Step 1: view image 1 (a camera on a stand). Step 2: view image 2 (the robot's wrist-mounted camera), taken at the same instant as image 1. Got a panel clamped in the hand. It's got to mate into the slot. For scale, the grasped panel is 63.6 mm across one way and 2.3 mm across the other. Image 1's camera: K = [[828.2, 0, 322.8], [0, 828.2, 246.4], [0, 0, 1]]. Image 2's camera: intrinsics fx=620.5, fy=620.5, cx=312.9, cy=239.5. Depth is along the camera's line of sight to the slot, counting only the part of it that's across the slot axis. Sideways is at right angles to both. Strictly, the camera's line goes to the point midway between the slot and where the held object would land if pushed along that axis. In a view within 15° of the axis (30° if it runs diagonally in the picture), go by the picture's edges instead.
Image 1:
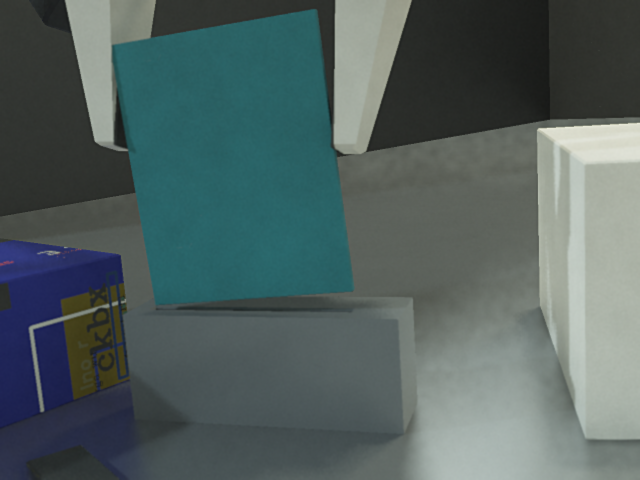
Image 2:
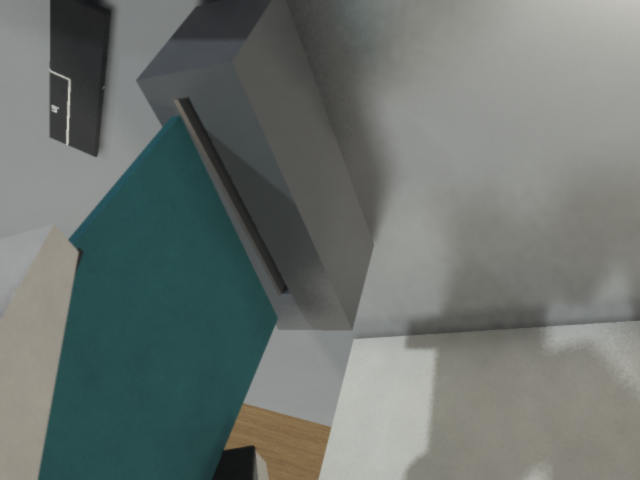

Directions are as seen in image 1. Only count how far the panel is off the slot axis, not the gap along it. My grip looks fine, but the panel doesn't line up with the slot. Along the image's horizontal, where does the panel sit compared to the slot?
To the right of it.
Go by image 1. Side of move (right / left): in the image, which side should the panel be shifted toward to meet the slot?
Left
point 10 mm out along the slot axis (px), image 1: (246, 277)
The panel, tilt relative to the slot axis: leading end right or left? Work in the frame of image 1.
right
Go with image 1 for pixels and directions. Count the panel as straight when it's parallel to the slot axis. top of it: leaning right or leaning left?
left
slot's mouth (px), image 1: (249, 309)
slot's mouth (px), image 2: (240, 211)
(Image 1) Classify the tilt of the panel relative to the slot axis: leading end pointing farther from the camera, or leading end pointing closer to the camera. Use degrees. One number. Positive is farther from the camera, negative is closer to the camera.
-2
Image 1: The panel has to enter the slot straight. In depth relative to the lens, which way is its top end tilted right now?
Away from the lens
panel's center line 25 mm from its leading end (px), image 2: (189, 302)
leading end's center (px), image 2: (231, 229)
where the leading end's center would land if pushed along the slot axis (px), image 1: (252, 311)
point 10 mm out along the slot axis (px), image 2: (227, 239)
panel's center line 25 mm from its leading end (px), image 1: (239, 216)
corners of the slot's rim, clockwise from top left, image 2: (176, 101), (187, 99), (290, 295), (281, 295)
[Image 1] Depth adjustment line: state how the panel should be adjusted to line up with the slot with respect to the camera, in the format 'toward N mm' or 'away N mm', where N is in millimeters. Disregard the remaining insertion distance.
away 3 mm
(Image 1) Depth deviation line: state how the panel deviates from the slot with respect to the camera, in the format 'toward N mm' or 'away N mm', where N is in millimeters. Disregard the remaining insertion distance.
toward 3 mm
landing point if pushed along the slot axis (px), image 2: (236, 217)
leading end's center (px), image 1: (251, 297)
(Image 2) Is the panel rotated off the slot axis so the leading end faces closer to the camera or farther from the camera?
farther
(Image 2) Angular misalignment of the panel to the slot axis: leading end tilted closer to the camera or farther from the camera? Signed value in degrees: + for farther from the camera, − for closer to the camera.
3
